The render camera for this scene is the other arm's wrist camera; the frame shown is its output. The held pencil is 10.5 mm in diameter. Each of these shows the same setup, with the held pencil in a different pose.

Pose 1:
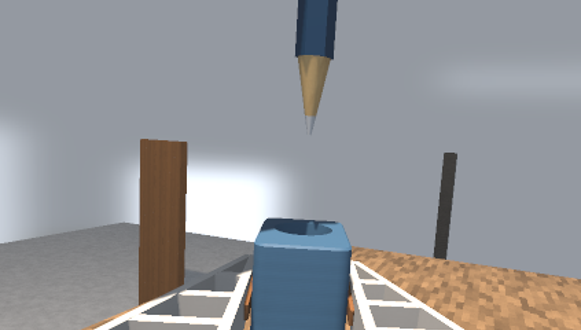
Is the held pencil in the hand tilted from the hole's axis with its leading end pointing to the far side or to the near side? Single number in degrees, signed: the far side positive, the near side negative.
0

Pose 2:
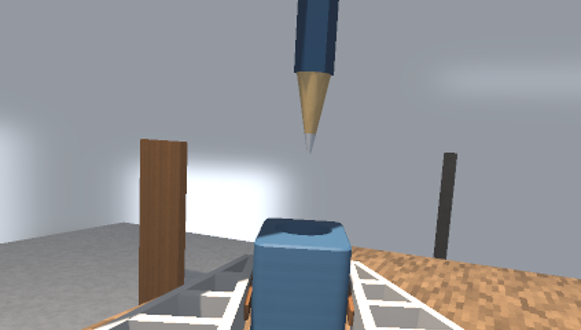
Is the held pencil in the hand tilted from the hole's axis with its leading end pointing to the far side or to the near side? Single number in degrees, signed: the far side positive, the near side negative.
0

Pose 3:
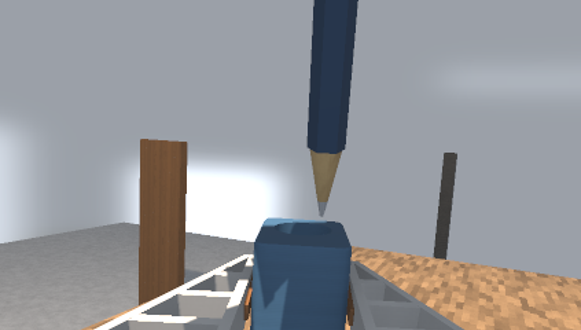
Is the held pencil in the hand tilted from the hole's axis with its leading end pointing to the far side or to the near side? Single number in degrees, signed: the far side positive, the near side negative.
+16

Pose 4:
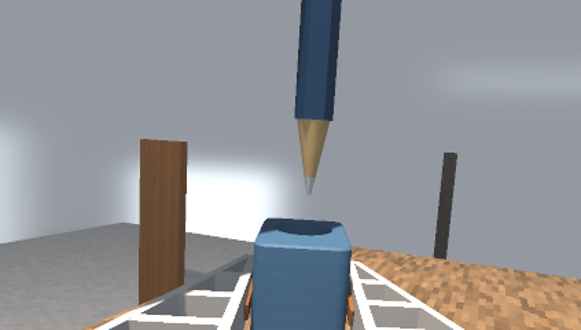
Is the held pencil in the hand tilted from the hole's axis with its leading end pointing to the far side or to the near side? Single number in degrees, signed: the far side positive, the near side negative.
0

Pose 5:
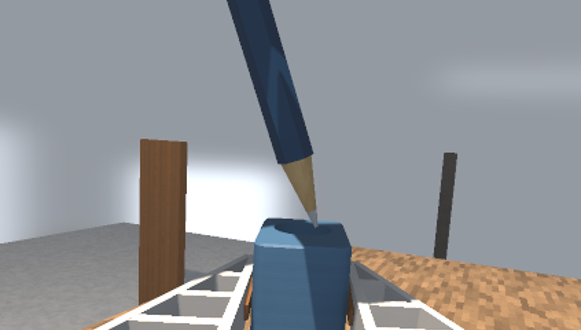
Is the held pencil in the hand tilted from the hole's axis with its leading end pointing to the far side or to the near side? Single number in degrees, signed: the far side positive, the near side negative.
+5

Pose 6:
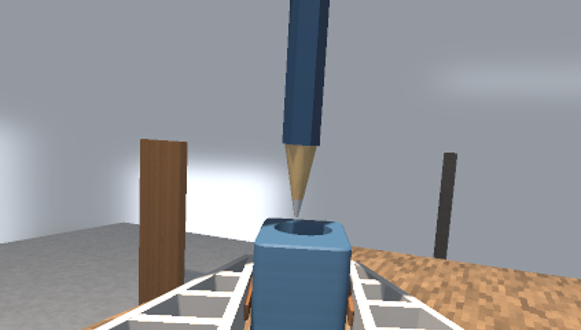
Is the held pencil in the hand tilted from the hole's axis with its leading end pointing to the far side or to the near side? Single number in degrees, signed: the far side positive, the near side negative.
0

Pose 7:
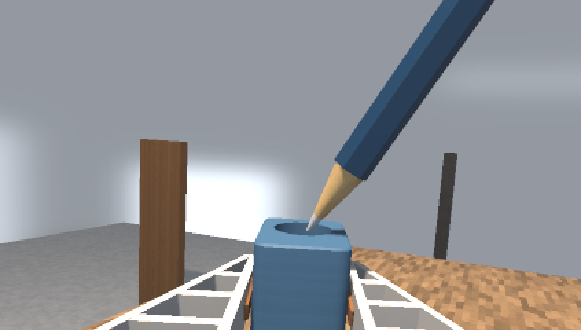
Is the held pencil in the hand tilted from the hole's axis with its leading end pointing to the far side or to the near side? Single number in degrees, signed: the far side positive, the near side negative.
+7

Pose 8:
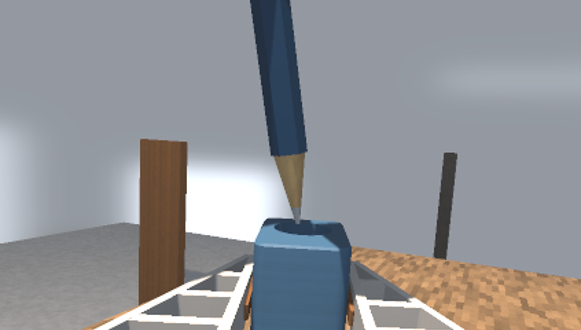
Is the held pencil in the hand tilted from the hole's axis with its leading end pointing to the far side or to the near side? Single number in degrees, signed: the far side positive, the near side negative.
+3
